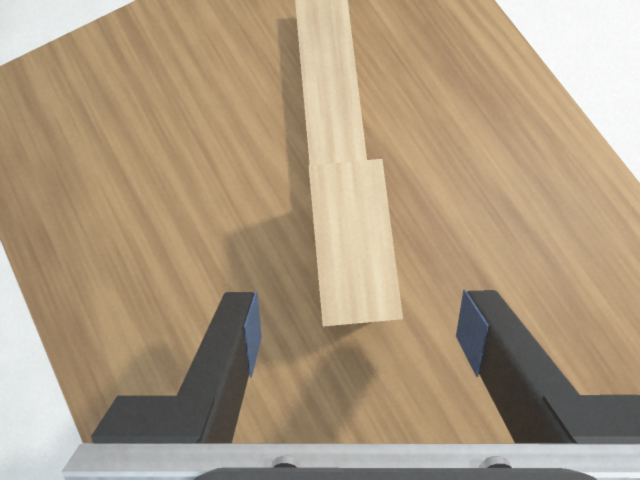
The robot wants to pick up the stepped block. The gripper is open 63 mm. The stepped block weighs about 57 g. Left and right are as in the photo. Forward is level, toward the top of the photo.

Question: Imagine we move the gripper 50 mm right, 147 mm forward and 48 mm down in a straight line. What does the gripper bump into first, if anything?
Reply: The stepped block
